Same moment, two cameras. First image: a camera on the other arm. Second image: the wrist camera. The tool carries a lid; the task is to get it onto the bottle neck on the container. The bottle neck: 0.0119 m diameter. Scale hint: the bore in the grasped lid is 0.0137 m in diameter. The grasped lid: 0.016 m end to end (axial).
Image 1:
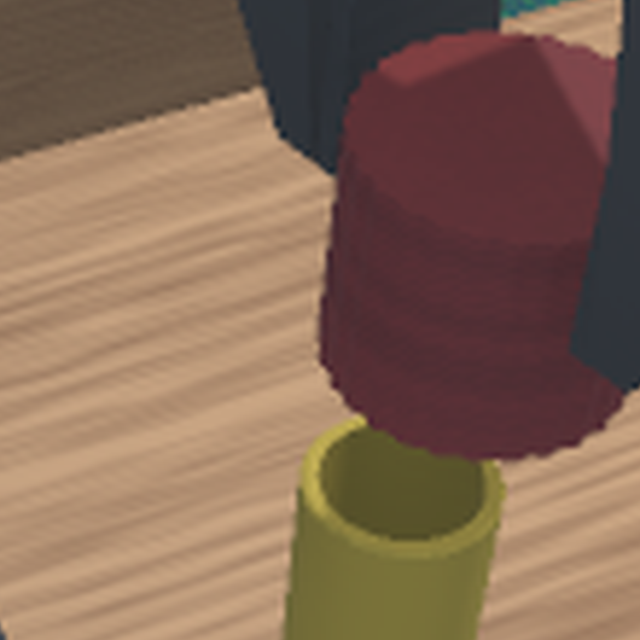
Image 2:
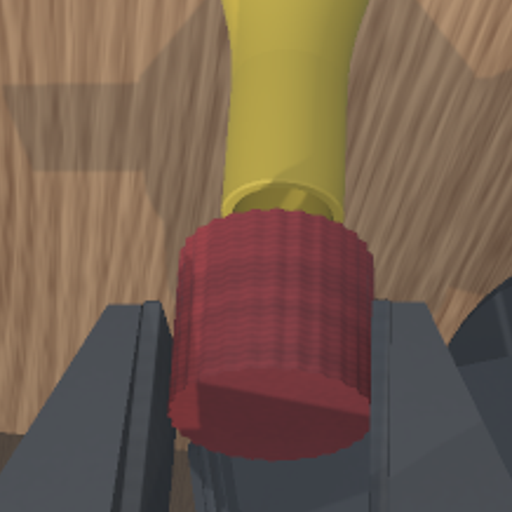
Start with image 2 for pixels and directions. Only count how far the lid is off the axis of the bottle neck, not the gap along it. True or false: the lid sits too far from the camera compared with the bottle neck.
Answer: False
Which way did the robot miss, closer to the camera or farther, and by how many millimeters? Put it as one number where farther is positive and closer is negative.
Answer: -4.1 mm
